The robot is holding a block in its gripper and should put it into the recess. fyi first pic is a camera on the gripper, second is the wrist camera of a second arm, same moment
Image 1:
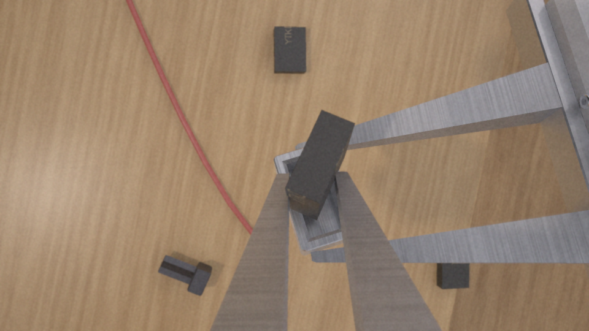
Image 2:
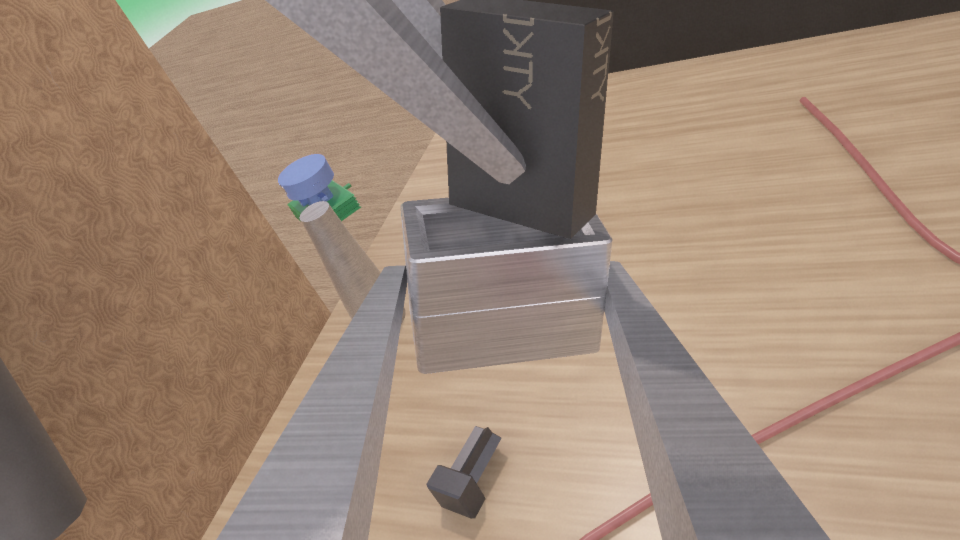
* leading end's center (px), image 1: (317, 182)
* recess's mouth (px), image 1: (316, 194)
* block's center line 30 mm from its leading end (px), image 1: (320, 157)
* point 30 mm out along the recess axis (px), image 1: (321, 171)
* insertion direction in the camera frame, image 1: [0.01, 0.26, 0.96]
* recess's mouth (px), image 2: (501, 219)
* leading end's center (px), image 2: (521, 209)
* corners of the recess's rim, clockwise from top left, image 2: (422, 208), (566, 195), (586, 231), (429, 246)
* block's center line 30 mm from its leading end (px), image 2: (524, 23)
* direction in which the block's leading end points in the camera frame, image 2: [0.02, 0.84, 0.55]
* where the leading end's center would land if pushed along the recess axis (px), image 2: (520, 222)
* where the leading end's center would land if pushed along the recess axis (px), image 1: (317, 184)
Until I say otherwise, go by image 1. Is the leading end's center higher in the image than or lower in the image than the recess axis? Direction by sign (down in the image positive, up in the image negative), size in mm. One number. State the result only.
-3.3
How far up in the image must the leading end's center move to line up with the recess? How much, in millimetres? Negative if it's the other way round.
-3.3
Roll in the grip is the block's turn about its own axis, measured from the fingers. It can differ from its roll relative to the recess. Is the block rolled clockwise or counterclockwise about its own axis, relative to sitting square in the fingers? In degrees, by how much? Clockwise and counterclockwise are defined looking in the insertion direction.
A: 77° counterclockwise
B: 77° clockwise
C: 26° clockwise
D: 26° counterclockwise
C
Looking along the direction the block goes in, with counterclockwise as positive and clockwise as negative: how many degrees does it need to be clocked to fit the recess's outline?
42°
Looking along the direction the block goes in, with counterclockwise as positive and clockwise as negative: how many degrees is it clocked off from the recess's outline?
-42°
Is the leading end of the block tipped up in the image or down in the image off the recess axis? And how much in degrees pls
0°
